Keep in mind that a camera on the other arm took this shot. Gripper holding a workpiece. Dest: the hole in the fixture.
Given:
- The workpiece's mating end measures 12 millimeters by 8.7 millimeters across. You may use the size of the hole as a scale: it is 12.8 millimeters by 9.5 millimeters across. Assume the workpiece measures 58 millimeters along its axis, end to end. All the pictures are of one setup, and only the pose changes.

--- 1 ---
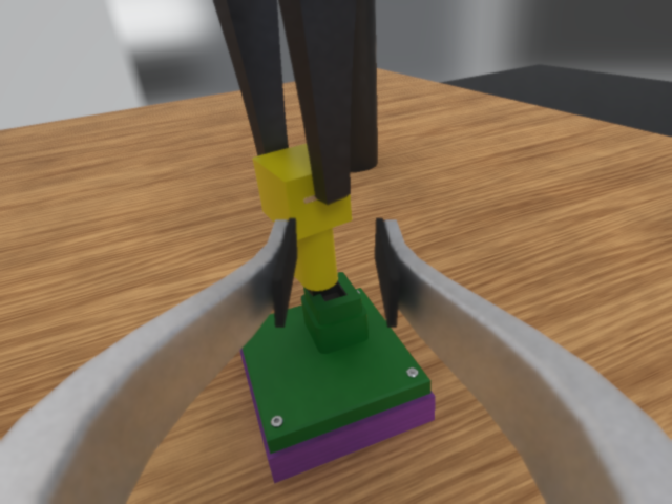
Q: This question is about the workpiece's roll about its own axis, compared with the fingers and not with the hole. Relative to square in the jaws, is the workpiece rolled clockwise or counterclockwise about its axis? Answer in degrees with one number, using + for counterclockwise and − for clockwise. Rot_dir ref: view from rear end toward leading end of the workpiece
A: -7

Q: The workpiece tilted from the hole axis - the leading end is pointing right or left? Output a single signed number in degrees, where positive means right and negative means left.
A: 0

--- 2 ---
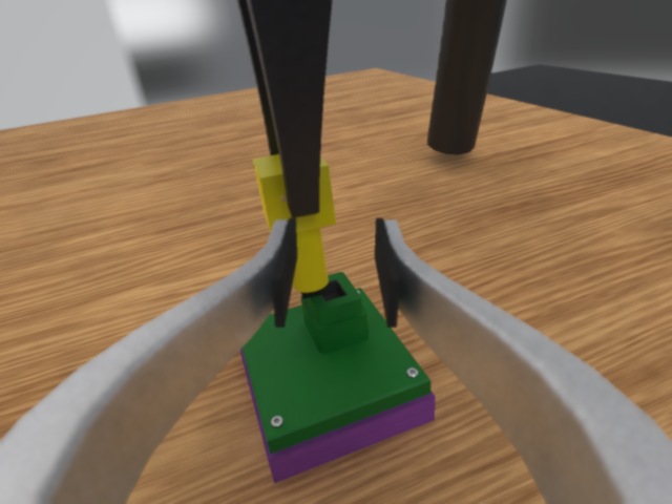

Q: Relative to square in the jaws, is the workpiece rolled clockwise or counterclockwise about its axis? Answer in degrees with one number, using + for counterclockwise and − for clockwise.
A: 0

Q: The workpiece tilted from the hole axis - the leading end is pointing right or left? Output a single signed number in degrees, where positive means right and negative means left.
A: +1

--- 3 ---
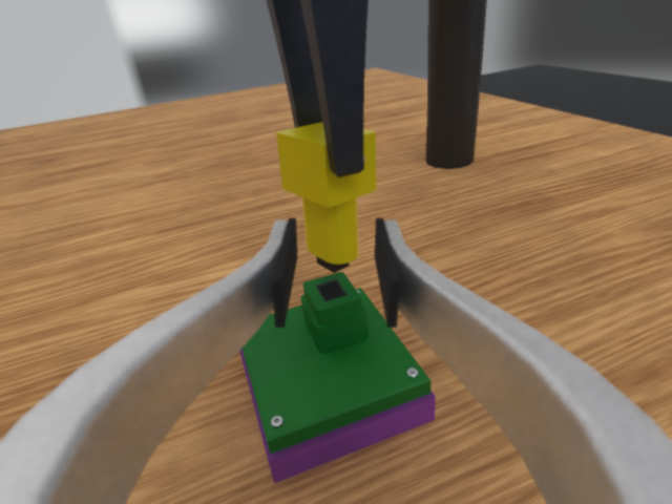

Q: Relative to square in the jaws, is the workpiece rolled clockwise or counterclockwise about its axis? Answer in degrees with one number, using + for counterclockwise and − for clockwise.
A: +20

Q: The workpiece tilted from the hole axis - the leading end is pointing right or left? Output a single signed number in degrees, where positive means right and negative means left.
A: -3

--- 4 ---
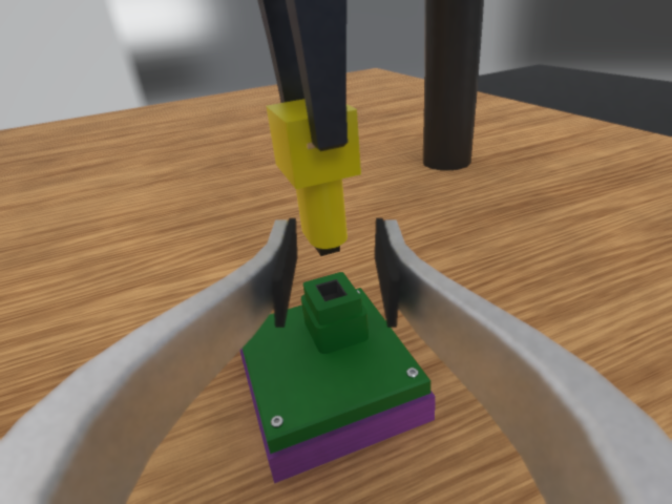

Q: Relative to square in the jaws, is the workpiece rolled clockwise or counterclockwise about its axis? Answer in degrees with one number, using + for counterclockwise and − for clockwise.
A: 0

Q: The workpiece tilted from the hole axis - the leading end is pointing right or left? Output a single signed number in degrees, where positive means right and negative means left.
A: 0

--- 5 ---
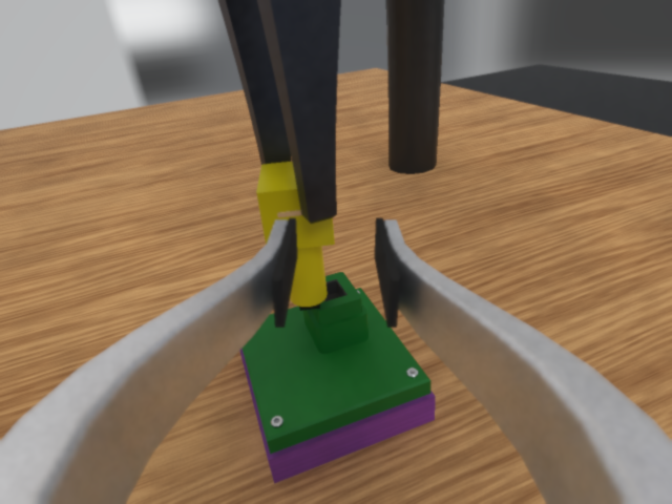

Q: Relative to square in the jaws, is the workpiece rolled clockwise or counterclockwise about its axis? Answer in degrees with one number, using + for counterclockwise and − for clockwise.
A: -20

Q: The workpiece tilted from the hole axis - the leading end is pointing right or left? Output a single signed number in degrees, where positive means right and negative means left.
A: -1

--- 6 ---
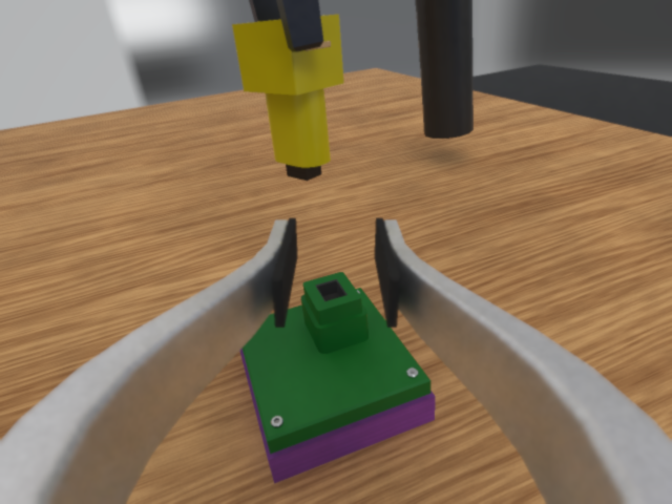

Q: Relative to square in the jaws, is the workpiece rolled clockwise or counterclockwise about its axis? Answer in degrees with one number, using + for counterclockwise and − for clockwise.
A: +28

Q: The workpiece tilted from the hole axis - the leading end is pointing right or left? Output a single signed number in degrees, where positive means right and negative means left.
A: -1

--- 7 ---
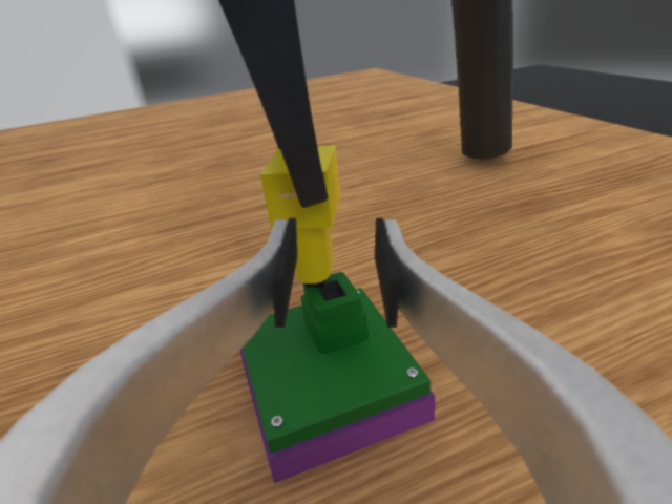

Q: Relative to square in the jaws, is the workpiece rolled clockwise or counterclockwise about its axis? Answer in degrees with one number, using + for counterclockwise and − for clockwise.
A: -20

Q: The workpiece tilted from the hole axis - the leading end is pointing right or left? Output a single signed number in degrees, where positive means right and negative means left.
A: 0

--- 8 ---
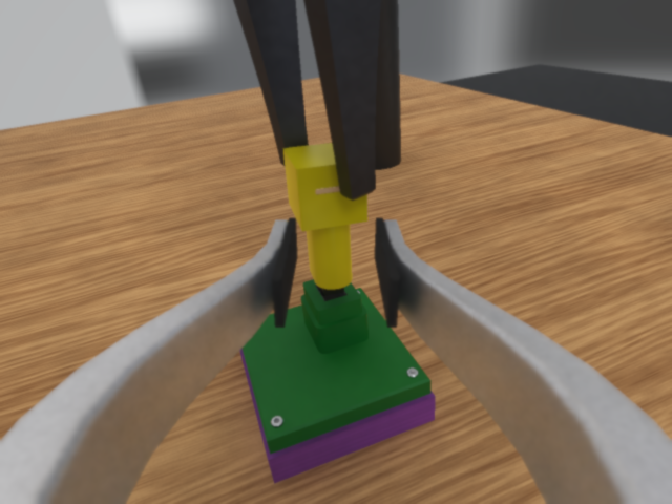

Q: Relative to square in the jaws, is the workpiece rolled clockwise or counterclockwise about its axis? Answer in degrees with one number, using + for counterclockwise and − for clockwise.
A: -20

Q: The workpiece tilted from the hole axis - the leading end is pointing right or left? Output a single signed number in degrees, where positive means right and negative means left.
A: -3
